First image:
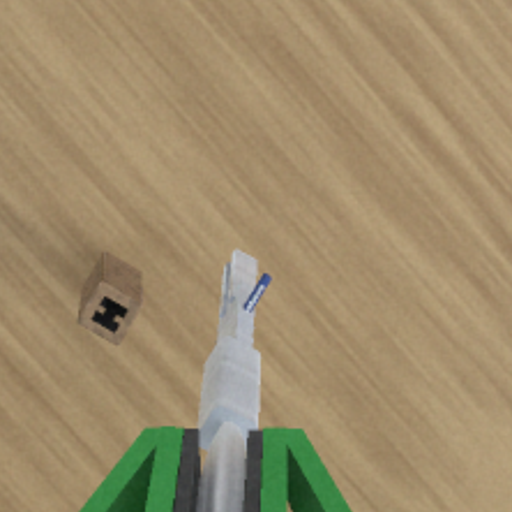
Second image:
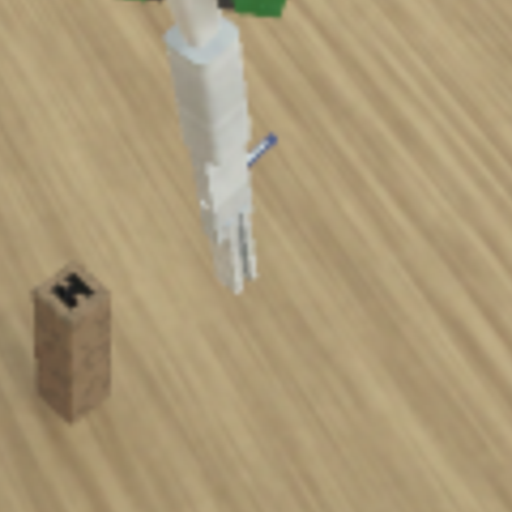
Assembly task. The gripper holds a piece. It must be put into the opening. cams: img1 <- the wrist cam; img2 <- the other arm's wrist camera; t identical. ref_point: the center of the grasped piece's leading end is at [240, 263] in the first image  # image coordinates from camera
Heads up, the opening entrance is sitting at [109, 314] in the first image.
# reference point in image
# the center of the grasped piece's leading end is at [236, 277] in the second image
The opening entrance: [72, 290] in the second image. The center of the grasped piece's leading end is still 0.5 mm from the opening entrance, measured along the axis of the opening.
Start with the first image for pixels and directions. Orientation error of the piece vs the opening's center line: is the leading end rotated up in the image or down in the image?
up
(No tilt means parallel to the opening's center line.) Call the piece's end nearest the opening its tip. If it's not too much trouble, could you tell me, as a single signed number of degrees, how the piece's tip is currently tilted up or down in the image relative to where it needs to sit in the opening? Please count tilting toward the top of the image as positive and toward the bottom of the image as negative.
+11°
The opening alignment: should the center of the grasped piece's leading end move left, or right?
left
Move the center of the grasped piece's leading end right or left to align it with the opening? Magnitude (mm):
18.6 mm left
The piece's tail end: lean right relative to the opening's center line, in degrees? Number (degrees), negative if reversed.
-5
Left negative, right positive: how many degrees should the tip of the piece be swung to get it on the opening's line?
-5°
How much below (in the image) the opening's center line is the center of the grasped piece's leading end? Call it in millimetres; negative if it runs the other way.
-7.3
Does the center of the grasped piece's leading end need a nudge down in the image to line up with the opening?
yes
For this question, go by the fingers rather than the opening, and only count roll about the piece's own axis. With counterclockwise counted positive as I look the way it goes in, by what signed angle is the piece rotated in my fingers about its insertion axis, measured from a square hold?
-30°
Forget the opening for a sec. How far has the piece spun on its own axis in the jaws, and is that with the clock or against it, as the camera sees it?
30 degrees with the clock
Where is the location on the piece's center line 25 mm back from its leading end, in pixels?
[234, 339]
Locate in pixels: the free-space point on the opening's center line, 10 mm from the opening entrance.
[108, 332]
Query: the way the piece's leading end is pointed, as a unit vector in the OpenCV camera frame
[0.04, -0.30, 0.95]
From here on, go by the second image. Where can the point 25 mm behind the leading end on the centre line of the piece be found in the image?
[221, 168]
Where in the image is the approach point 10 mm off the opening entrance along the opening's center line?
[71, 239]
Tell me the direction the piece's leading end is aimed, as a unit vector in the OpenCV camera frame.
[0.12, 0.59, 0.80]
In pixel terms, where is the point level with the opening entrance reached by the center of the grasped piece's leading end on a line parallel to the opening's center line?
[236, 280]
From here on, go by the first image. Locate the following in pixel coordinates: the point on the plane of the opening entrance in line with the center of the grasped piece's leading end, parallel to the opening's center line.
[240, 262]
